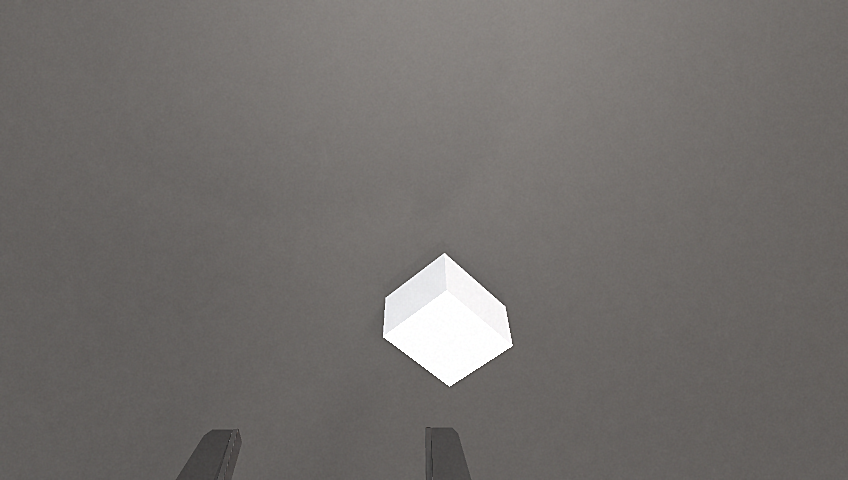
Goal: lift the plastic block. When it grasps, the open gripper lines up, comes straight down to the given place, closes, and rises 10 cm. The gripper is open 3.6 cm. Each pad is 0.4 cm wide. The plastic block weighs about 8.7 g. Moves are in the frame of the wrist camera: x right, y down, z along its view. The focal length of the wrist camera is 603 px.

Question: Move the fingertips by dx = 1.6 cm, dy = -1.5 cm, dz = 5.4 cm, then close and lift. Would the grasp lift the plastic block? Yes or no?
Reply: No
